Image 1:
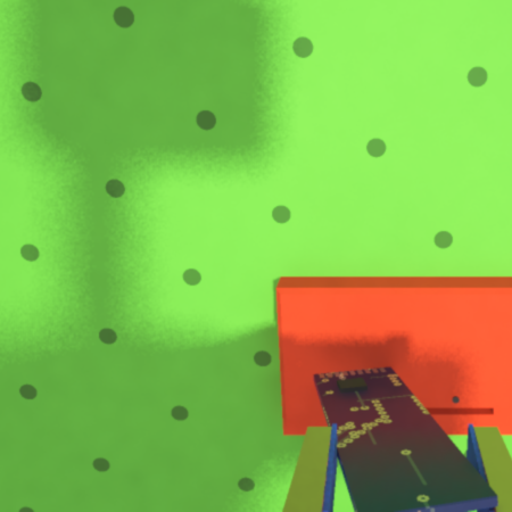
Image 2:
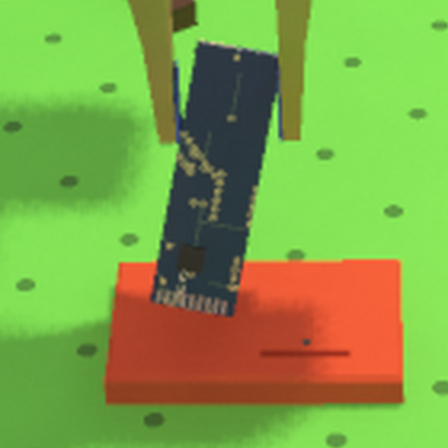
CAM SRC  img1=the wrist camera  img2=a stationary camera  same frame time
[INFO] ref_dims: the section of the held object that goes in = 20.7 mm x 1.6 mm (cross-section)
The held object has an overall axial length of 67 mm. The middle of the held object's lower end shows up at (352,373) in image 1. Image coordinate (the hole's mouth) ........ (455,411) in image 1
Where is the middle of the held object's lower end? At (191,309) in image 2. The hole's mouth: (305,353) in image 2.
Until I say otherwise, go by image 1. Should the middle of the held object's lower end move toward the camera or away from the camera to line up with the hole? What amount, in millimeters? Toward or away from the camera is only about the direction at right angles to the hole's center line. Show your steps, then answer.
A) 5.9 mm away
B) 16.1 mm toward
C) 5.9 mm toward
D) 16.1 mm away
Image 1: tip at (352,373), hole at (455,411)
Image 2: tip at (191,309), hole at (305,353)
Let g be the gap along the axis, d the offset away from image 1's camera, and s the offset to the right in image 1
s ≈ -26.7 mm
In image 1 it looks -13.5 mm out along the axis: 0.63 g + 0.77 d + 0.1 s = -13.5
In image 2 it looks 11.5 mm out along the axis: 0.76 g - 0.65 d + 0.03 s = 11.5
Solving: g = 2.4 mm, d = -16.1 mm
Answer: D
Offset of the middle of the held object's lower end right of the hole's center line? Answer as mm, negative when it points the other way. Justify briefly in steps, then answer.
Tip at (352,373), hole at (455,411)
Gap along the axis ≈ 2.4 mm
Pushed straight in, it lands at (353,367)
Its miss has a component of 98.2 px left
Scale that way ≈ 3.68 px/mm
Offset = 98.2 / 3.68 = 26.7 mm
Answer: -26.7
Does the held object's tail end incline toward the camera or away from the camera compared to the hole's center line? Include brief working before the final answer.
If it were straight, the held object would be seen about 35° from end-on
It's seen about 19° from end-on
Its tail end leans 35 - 19 = 16° toward the camera, so its tip points away from the camera
Answer: toward
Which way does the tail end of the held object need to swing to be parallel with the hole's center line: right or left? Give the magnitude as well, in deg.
left, 13°
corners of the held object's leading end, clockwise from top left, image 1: (313,374), (390,366), (390,372), (313,380)
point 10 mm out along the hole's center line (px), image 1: (460,437)
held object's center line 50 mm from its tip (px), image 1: (400,458)
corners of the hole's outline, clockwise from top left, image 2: (261,350), (350,350), (350,356), (261,356)
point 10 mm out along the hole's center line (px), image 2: (304,320)
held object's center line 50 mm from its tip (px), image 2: (227,116)
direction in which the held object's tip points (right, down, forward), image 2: [-0.17, 0.96, 0.21]
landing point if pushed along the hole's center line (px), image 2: (192,317)
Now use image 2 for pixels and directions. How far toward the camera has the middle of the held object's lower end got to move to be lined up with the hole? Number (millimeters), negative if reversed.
+15.6
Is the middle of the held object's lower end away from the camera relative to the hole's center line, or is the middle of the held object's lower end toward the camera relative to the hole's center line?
away
